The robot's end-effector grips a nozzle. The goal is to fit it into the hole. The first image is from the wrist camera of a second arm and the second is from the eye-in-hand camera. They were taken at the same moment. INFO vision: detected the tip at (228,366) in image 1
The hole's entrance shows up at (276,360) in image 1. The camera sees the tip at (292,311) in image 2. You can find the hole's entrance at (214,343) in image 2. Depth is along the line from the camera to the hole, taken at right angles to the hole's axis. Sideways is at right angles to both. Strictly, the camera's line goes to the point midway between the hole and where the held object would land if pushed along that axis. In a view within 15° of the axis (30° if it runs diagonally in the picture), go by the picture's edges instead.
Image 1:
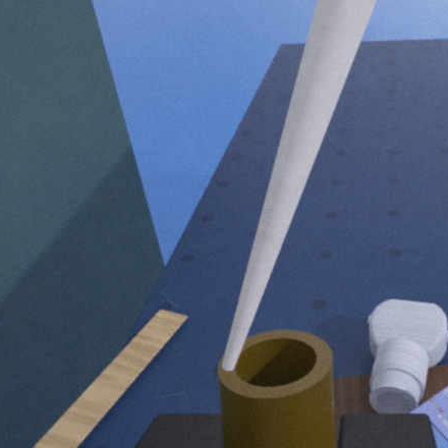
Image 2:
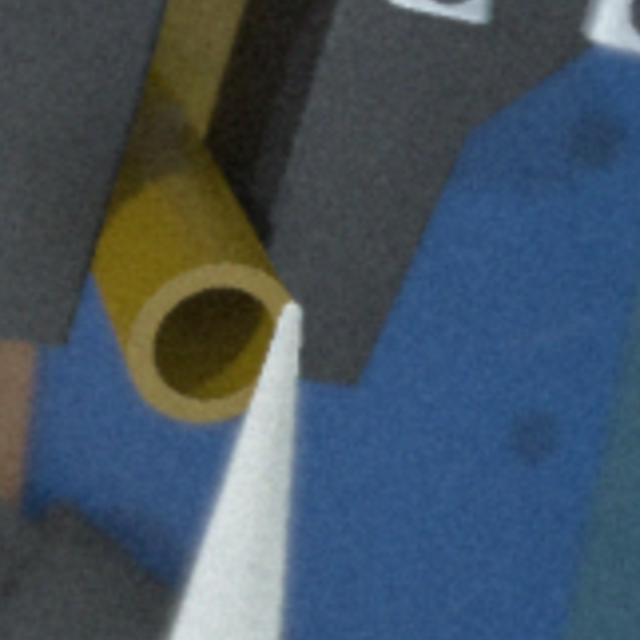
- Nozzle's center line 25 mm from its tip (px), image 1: (322,75)
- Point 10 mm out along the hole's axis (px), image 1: (270,255)
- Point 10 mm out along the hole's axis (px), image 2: (255,430)
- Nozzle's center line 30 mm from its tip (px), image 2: (236,586)
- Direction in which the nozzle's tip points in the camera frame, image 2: [-0.01, -0.20, 0.98]
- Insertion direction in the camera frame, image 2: [-0.33, -0.27, 0.90]
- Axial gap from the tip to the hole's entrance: 2 mm
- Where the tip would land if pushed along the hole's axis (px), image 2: (284,297)
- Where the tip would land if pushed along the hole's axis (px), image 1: (229,385)
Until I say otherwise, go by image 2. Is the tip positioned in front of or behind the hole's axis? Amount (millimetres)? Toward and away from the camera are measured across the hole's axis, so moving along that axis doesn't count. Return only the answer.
0 mm
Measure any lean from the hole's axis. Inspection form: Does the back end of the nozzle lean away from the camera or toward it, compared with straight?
The back end leans 12° toward the camera.
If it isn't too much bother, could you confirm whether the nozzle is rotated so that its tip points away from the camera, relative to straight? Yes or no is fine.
Yes
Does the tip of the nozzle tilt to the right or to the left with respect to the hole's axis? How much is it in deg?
Right, 15 degrees
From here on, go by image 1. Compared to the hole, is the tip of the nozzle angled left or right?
Left.
